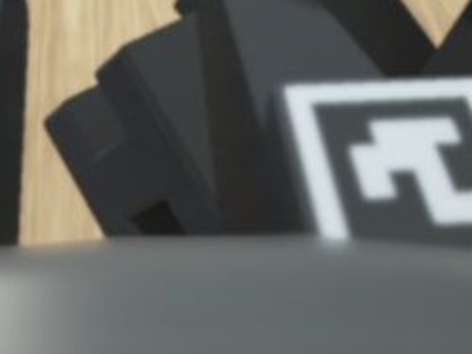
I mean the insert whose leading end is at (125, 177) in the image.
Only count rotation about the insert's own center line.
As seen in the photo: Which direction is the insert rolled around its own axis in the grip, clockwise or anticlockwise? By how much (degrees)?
27 deg clockwise
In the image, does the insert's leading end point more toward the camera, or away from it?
Toward
